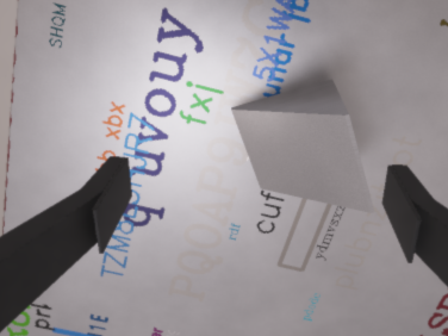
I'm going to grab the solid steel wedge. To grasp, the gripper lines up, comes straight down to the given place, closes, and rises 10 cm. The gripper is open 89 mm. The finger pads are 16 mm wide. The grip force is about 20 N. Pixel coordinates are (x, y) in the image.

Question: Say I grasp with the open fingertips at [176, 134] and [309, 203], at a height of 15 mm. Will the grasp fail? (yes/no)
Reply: yes
